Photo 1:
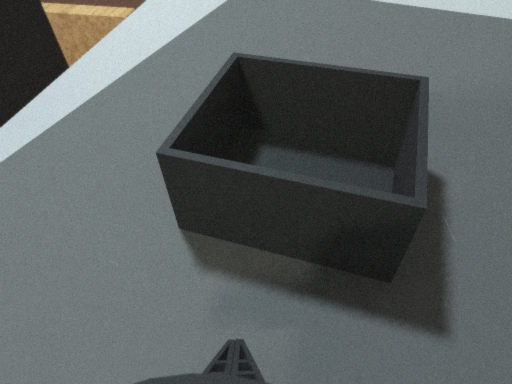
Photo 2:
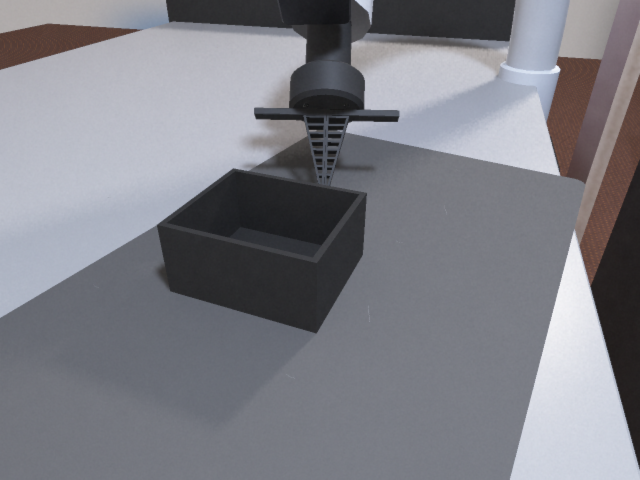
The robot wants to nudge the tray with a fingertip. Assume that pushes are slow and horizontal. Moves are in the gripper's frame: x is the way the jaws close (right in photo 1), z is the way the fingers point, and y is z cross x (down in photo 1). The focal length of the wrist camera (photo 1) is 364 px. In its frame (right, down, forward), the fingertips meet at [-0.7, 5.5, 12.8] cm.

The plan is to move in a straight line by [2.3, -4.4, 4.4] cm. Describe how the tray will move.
It slides along with almost no turn.

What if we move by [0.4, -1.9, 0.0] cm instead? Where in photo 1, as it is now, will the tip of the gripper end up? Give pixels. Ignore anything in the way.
[246, 294]

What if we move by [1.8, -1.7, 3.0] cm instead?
[279, 276]
